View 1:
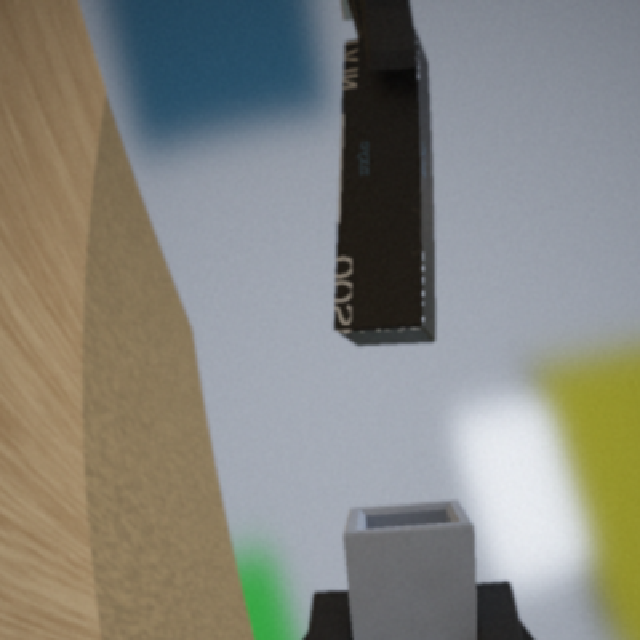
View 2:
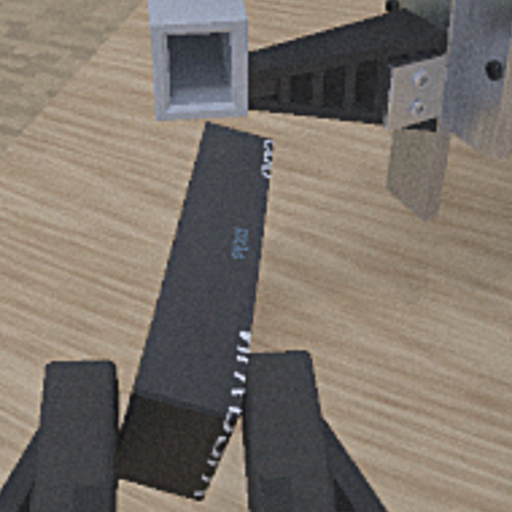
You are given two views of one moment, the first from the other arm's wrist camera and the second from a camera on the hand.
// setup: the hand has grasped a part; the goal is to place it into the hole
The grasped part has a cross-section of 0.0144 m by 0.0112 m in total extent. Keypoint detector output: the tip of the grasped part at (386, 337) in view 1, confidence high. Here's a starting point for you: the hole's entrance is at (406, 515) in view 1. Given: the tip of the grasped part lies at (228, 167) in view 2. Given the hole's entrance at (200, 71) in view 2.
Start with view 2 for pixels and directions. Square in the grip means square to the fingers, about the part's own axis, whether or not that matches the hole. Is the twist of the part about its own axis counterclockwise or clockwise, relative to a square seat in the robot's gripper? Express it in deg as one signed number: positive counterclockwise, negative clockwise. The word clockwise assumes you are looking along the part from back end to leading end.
-16
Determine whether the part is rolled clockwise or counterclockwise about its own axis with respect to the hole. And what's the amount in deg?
clockwise, 15°
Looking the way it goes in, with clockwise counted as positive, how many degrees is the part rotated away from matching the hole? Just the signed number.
+15
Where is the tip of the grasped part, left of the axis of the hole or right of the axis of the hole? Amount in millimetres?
right, 3 mm
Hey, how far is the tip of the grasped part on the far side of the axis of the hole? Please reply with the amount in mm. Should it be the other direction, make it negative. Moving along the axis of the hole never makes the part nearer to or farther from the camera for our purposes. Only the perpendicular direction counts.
1
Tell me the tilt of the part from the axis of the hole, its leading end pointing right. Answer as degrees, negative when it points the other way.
9
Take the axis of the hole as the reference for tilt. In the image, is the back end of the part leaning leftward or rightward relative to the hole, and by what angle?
Leftward, 9°
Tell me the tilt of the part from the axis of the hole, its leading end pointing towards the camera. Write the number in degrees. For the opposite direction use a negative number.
-7
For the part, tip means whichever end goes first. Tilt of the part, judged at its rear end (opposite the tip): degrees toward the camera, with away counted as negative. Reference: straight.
7°
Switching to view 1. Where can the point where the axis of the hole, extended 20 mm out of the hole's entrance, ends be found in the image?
(398, 401)
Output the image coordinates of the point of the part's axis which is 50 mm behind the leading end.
(387, 96)
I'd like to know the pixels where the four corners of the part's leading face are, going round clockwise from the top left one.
(337, 332), (420, 327), (432, 343), (357, 346)
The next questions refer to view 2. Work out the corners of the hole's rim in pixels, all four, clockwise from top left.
(167, 37), (231, 34), (232, 104), (171, 108)
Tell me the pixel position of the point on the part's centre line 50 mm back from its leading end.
(187, 371)
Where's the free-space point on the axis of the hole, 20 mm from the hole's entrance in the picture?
(207, 127)
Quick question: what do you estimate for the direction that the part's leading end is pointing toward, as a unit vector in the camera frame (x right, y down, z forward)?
[0.24, -0.48, 0.84]
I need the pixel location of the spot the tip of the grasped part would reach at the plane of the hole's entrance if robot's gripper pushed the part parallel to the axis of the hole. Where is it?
(214, 76)
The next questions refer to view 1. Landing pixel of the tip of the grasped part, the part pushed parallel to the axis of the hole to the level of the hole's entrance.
(401, 519)
